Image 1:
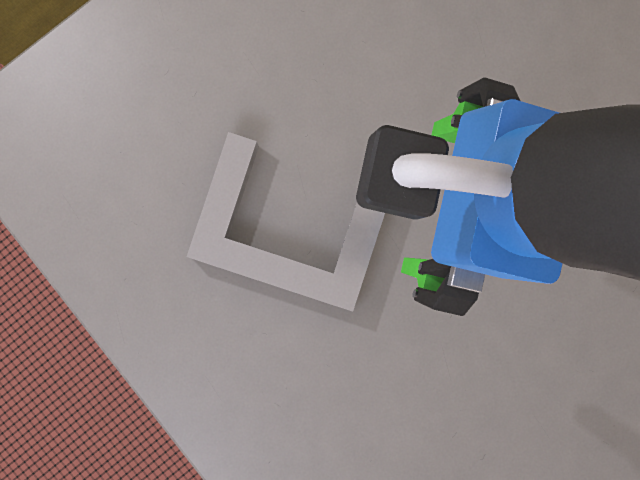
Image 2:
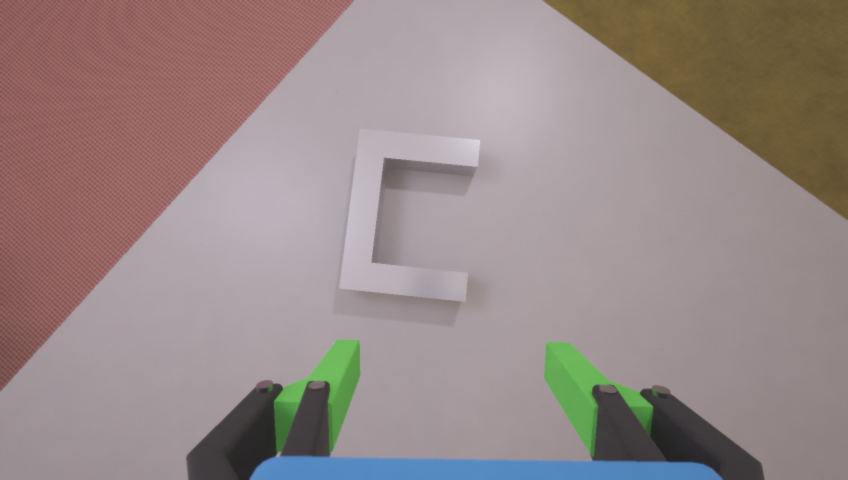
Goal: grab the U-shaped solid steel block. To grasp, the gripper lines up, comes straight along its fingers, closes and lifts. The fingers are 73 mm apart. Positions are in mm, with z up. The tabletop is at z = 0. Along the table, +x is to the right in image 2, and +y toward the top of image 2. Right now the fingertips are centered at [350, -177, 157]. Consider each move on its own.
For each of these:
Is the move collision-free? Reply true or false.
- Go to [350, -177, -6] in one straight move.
false
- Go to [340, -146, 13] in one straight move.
false
